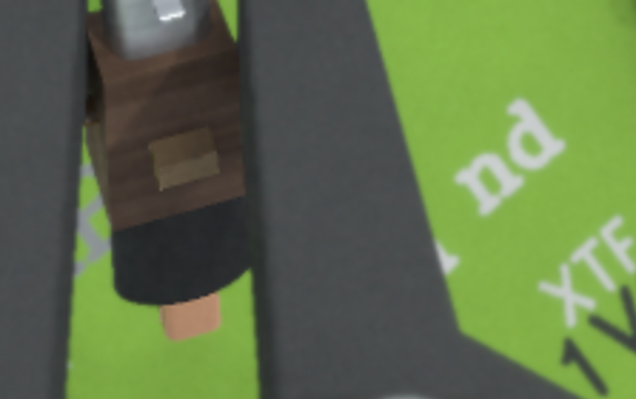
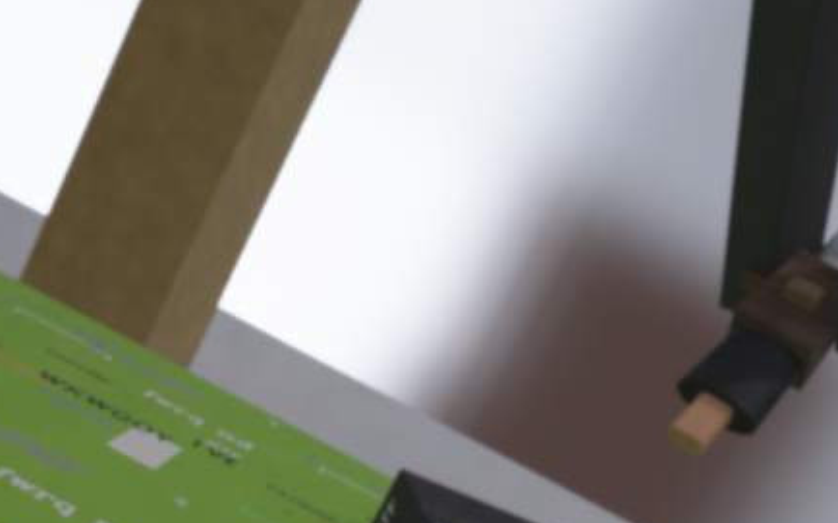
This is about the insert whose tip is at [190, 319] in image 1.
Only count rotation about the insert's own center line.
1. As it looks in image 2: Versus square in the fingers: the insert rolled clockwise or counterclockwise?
clockwise

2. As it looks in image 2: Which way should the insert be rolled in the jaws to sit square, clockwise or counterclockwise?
counterclockwise

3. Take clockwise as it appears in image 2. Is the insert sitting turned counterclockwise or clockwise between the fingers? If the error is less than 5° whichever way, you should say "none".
clockwise

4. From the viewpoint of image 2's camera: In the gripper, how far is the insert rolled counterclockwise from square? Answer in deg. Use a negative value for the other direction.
-15
